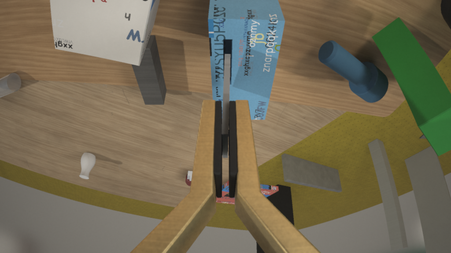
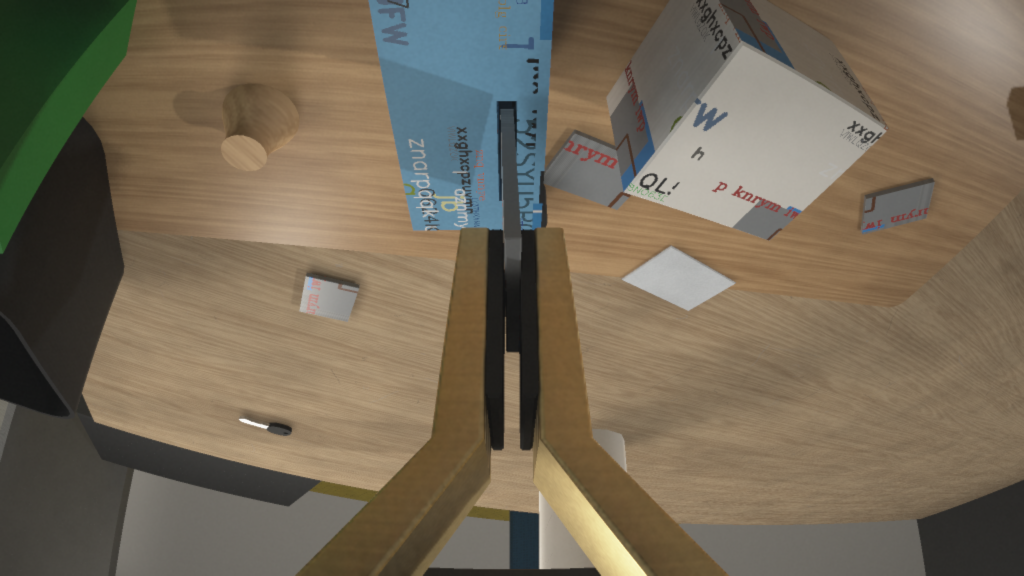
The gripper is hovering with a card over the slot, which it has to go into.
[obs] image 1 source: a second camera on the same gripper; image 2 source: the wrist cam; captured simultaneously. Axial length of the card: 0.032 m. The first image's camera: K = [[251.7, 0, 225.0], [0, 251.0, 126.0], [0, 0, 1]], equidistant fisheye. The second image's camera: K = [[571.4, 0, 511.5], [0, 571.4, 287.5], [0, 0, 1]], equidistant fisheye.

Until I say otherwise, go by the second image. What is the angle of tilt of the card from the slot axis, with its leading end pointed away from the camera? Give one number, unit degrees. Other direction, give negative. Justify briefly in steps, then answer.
If it were straight, the card would be seen about 44° from end-on
It's seen about 36° from end-on
Its rear end leans 44 - 36 = 8° toward the camera, so its leading end points away from the camera
Answer: 8

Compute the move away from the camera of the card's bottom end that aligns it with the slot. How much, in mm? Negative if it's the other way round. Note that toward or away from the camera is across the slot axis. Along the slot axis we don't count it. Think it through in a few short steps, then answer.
The second image: leading end at [507, 166], slot at [507, 154]
The first image: leading end at [227, 73], slot at [227, 63]
Let g be the gap along the axis, d the offset away from the second image's camera, and s the offset to the right in the second image
s ≈ 0.0 mm
In the second image it looks 2.1 mm out along the axis: 0.68 g + 0.73 d = 2.1
In the first image it looks 3.8 mm out along the axis: 0.67 g - 0.74 d - 0.02 s = 3.8
Solving: g = 4.4 mm, d = -1.2 mm
Answer: 1.2

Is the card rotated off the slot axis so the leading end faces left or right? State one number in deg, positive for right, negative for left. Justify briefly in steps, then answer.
Leading end at [507, 166]
30 mm back along its center line: [512, 291]
If it were straight, that would be at [506, 310]
The difference has a component of 5.9 px right
At about 6.96 px/mm, that's 5.9 / 6.96 = 0.8 mm
Its rear end leans asin(0.8 / 30) = 2° that way, so its leading end points left
Answer: -2

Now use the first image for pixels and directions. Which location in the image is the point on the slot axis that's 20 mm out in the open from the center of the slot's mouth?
[227, 101]

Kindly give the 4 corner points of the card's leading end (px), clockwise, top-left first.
[224, 53], [230, 53], [229, 89], [225, 88]

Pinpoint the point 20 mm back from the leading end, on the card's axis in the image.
[226, 116]

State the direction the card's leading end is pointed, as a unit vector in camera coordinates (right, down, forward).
[0.03, -0.91, 0.41]

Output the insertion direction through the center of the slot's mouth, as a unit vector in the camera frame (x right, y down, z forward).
[0.00, -0.84, 0.55]

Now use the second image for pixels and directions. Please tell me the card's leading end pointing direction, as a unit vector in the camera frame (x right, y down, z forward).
[-0.03, -0.74, 0.67]

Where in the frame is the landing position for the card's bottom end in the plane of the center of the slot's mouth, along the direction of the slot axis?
[507, 150]

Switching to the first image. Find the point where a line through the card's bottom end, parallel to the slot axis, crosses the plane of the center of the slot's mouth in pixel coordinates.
[227, 65]
